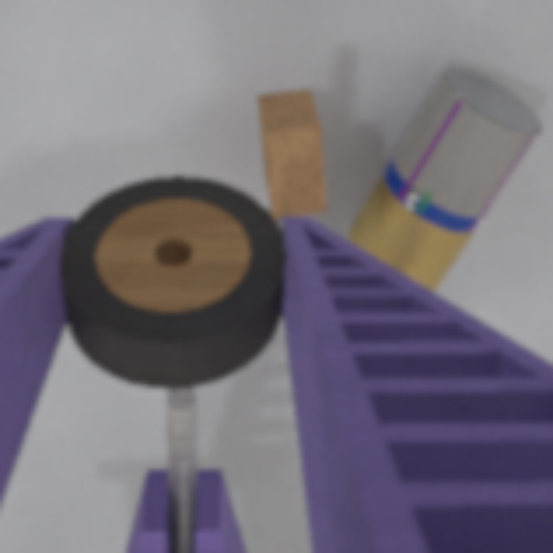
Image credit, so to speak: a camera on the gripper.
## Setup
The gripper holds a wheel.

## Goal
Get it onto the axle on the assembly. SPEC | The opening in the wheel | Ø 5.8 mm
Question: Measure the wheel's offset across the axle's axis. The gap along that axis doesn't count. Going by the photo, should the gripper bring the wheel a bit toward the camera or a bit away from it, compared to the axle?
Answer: A bit away from the camera, 4.8 mm.
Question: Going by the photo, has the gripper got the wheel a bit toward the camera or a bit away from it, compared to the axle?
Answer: A bit toward the camera, 4.8 mm.
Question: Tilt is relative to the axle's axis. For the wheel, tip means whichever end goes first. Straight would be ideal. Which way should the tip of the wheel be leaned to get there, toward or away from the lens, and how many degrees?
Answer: Toward the lens, 5°
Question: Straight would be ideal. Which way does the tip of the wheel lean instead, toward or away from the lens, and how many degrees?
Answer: Away from the lens, 5°
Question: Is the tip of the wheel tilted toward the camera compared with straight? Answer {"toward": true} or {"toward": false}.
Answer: {"toward": false}
